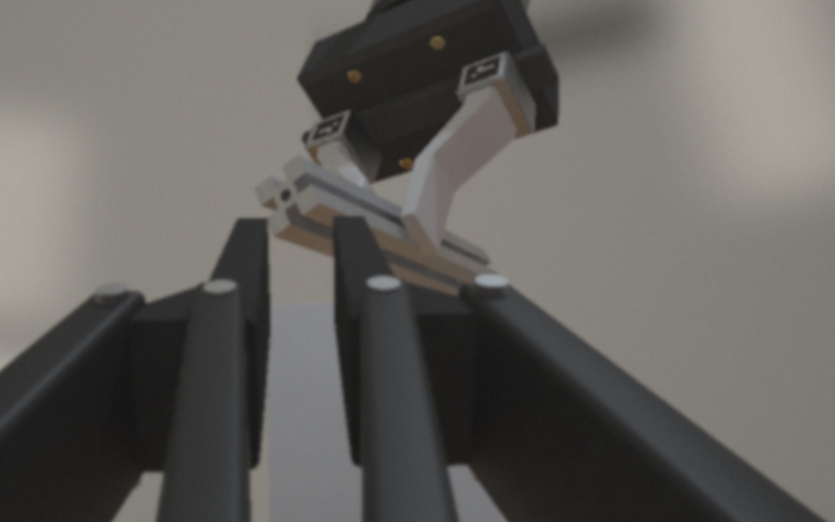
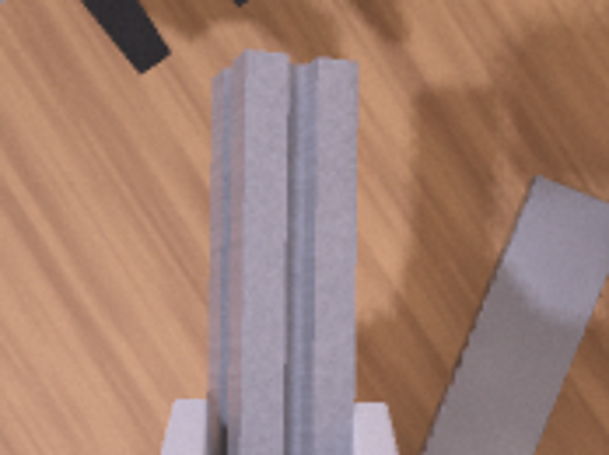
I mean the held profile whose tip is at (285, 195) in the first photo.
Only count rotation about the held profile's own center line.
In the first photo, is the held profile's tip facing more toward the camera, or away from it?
toward
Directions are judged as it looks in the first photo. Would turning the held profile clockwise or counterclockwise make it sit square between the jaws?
clockwise
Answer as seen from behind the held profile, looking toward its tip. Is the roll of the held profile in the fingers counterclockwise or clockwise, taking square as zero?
clockwise
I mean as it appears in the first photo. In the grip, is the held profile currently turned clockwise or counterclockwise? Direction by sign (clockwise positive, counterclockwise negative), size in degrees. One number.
-19
